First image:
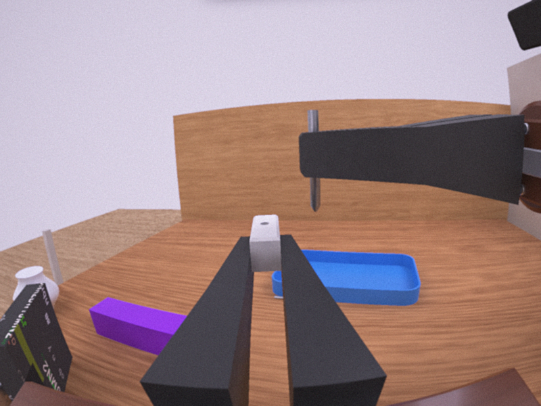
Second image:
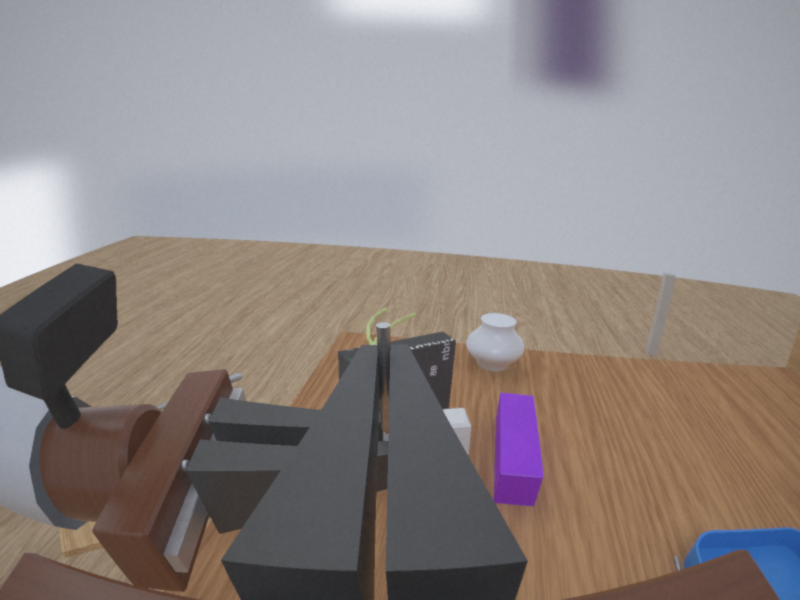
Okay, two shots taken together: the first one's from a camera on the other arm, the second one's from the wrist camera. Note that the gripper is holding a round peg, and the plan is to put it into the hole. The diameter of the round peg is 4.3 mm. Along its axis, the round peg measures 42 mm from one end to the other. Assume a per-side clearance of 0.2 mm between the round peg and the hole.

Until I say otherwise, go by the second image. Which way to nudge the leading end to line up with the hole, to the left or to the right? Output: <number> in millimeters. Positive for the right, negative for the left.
16.8
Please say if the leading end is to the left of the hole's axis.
yes
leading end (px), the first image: (315, 211)
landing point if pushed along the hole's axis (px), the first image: (315, 234)
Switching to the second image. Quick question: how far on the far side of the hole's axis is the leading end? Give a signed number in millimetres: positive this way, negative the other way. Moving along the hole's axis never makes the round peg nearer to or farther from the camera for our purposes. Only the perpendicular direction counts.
-24.0
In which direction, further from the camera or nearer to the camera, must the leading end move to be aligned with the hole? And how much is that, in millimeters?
24.0 mm further
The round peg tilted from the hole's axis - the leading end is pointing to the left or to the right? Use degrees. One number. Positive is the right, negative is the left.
0
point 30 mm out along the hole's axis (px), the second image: (432, 352)
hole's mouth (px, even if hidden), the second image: (431, 417)
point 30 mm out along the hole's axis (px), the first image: (261, 162)
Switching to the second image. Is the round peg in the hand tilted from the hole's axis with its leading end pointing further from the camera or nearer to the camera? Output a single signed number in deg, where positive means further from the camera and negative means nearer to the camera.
0
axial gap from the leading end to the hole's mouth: 10.5 mm
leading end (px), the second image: (387, 433)
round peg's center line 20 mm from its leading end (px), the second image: (385, 385)
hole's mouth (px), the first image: (264, 223)
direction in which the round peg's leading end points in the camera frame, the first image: [0.05, 0.97, 0.25]
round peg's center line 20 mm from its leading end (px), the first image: (314, 163)
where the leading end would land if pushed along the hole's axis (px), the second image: (388, 455)
